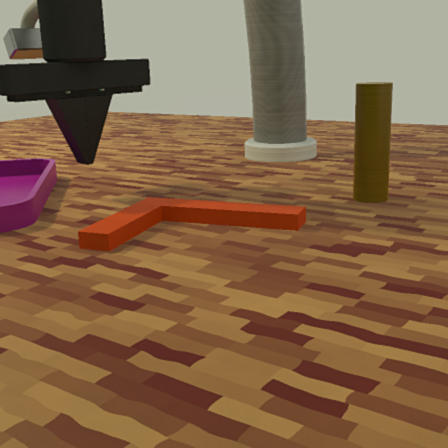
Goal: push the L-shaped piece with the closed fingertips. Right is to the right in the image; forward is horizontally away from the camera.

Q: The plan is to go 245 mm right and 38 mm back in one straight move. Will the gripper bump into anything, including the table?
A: Yes
